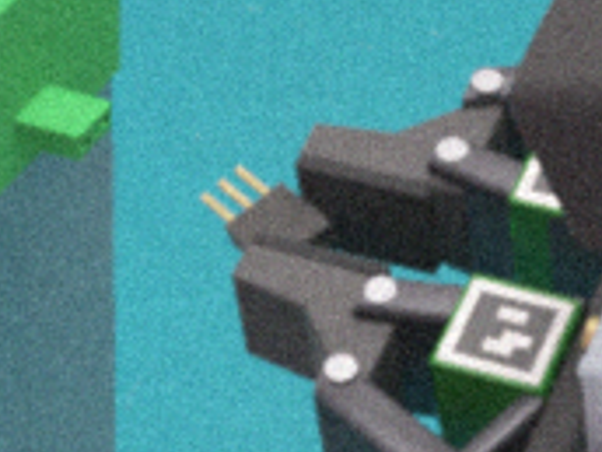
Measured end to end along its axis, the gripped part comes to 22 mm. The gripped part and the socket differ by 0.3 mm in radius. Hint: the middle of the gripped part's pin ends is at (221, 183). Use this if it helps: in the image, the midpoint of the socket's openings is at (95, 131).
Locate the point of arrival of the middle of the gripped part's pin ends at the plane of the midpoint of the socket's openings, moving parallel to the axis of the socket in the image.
(89, 147)
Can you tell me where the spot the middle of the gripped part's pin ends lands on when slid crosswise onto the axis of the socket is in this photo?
(227, 167)
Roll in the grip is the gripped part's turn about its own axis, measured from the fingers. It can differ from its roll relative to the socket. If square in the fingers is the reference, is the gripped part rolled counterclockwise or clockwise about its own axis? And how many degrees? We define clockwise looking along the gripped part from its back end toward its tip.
Can't tell exactly from this view: somewhere between 12° clockwise and 20° counterclockwise. I'd look again from closer, or from another side.
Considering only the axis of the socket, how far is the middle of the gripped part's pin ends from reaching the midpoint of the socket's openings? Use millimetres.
23.6 mm
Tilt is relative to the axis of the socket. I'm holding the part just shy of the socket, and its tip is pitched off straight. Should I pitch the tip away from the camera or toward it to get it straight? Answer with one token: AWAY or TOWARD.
TOWARD
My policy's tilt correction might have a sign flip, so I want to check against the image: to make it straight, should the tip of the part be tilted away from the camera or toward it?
The tip should be tilted toward the camera.
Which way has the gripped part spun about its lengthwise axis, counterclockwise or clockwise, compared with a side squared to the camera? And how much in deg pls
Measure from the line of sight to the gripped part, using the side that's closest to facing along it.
Hard to tell from this view: somewhere between 45° clockwise and 13° clockwise. I'd look again from closer, or from another side.
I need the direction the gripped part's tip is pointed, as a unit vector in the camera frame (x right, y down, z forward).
[-0.56, -0.40, 0.72]
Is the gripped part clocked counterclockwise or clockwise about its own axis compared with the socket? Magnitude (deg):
Hard to tell from this view: probably between 6° counterclockwise and 38° counterclockwise. I'd look again from closer, or from another side.
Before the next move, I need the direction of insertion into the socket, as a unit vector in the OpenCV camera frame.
[-0.90, -0.20, 0.39]
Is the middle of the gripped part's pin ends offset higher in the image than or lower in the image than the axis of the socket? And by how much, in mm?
lower, 2.7 mm
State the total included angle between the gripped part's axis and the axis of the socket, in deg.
30°
